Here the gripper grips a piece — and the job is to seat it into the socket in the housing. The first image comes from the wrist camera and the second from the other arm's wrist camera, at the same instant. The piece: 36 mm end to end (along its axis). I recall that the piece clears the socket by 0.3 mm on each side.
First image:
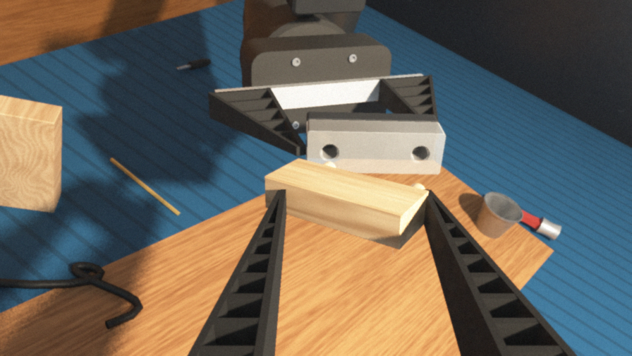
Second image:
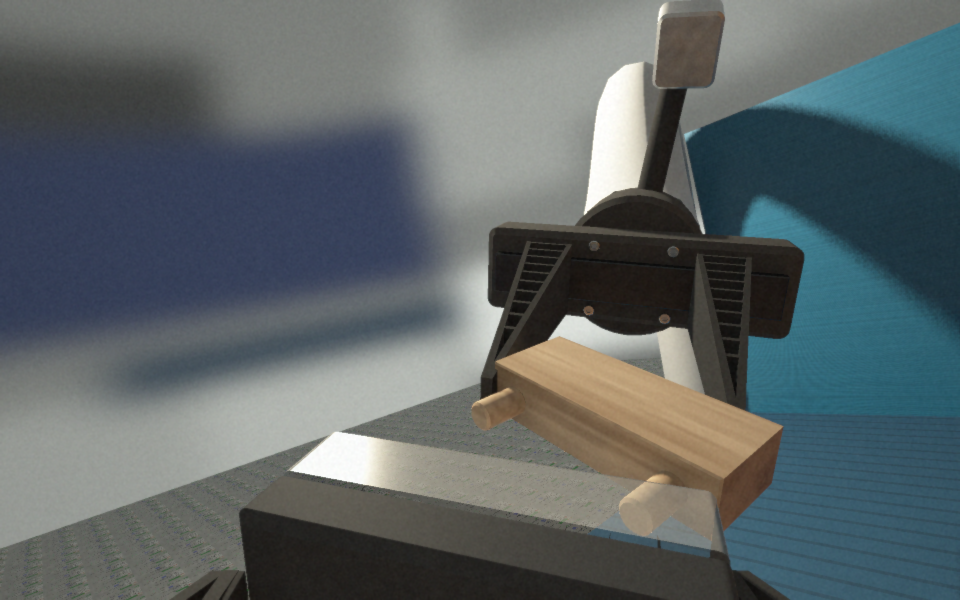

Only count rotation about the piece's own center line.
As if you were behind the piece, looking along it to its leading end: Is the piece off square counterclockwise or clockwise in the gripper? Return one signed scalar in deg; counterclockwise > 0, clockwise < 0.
-1
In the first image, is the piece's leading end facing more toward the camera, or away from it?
Away
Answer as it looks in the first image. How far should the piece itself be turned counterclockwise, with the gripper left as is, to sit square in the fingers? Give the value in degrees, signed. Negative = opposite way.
1
